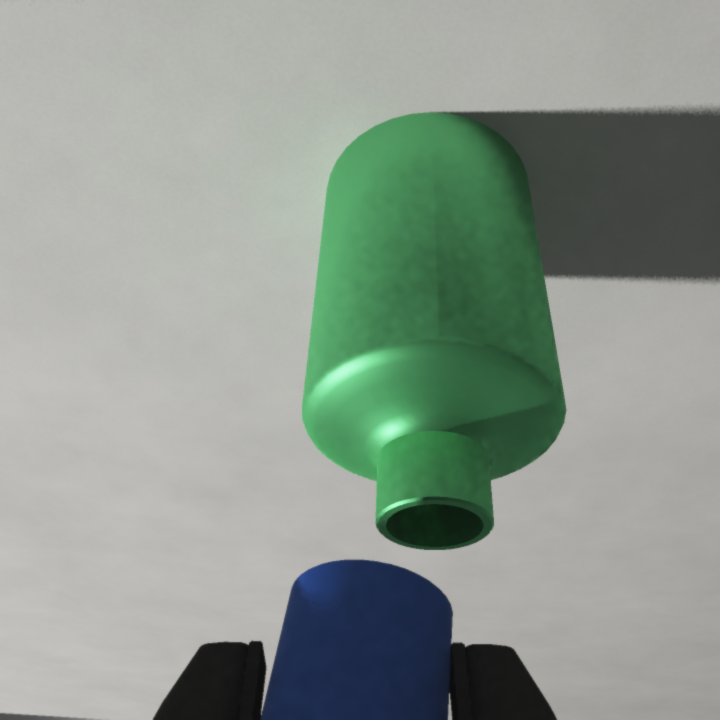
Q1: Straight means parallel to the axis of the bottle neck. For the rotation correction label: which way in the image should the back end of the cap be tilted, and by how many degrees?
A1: Right, 5°
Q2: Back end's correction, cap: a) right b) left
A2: a
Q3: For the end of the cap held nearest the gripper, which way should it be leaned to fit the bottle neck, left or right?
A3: right
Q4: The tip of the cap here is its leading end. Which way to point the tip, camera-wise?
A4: Toward the camera.
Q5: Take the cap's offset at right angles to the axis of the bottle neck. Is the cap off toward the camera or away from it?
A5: toward
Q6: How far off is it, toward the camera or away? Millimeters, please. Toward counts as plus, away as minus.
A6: +7.9 mm
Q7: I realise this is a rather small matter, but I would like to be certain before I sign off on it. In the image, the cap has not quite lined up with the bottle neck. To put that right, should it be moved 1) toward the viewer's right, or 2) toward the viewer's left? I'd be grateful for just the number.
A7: 1
